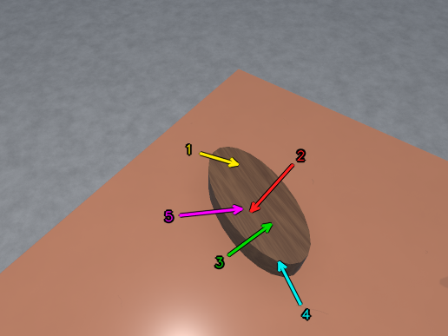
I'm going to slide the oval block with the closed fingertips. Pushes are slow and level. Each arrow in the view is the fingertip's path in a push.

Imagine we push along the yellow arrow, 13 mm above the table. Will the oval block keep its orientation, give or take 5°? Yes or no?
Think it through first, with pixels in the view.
The push goes from (200, 153) to (237, 164).
In the view, it goes mostly right.
The center of mass is at (253, 206).
The push's line passes above the center of mass.
Pushing right, above the center of mass, turns it clockwise.
Answer: No
